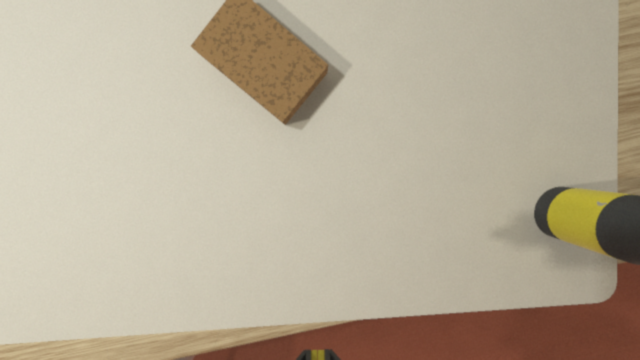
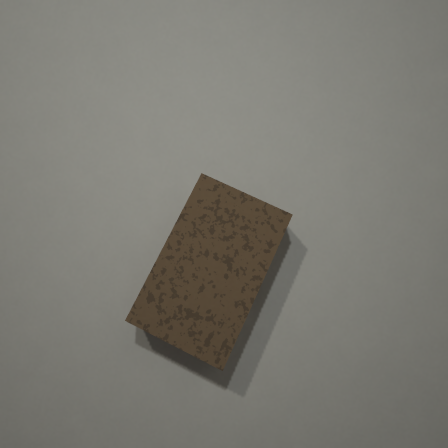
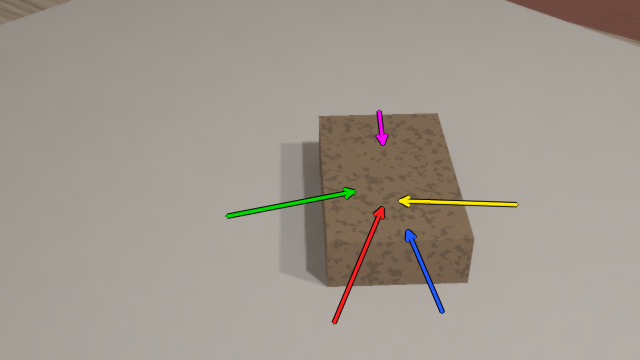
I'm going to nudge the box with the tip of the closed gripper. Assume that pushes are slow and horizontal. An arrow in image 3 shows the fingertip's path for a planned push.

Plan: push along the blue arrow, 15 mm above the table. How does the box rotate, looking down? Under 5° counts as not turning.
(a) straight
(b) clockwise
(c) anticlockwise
a
